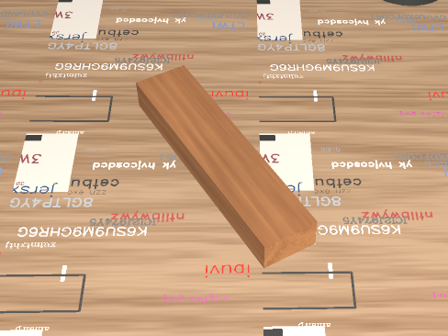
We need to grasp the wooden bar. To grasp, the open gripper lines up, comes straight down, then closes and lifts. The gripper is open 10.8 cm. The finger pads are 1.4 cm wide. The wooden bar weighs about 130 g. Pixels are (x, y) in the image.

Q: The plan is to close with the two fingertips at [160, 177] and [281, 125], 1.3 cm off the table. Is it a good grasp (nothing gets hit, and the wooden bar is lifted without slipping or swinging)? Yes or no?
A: Yes
